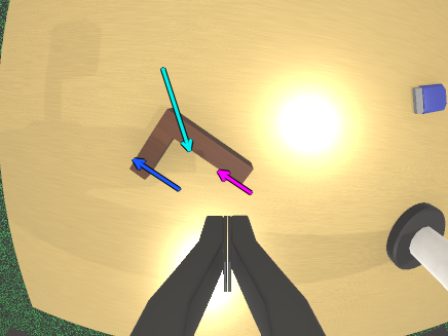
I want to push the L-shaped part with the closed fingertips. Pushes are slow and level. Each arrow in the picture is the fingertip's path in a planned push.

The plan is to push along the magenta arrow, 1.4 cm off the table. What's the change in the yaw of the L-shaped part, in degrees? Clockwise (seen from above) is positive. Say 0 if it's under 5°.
0

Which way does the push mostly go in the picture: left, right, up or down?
left
